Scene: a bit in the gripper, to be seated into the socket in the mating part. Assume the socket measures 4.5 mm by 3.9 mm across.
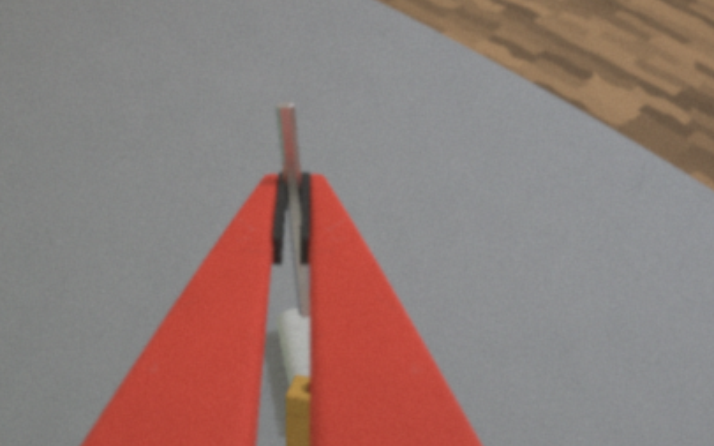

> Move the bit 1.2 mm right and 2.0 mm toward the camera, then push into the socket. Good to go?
No. That move goes the wrong way. Tilt the bit's tail end 6 degrees right, pivoting on its tip. Twist it 15 degrees clockwise, as seen from its tail end. Shift the bit 1.2 mm right and 2.0 mm away from the camera. Then slide it straight in.
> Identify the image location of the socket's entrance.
(309, 387)
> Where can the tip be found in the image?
(306, 314)
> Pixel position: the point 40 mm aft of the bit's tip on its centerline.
(289, 146)
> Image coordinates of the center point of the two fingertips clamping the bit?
(294, 183)
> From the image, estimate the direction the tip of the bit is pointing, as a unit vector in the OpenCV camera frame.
[0.08, 0.93, 0.36]
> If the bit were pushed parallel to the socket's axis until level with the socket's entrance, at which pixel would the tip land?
(304, 392)
